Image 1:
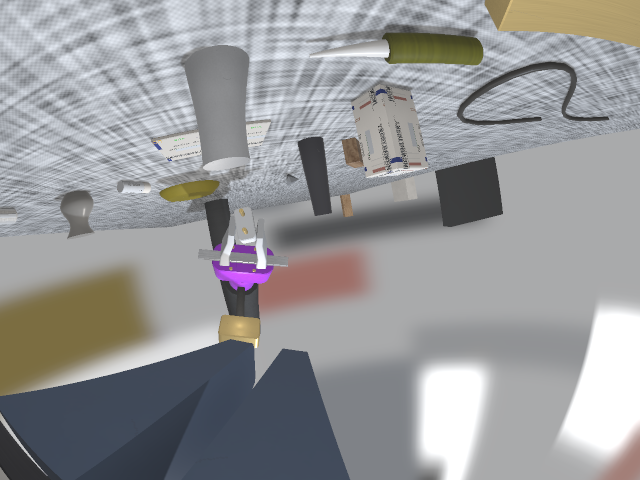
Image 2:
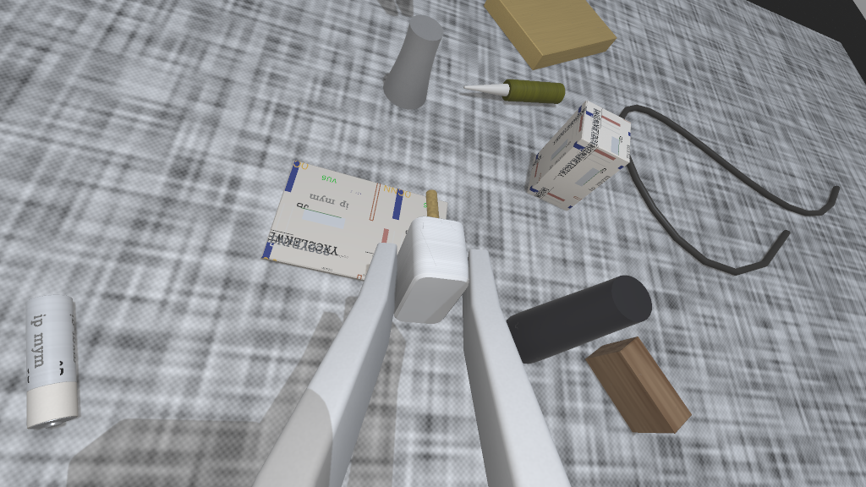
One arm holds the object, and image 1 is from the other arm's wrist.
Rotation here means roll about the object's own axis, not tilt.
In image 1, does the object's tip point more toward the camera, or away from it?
toward
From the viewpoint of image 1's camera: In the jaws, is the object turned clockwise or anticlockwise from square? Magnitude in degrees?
16° anticlockwise
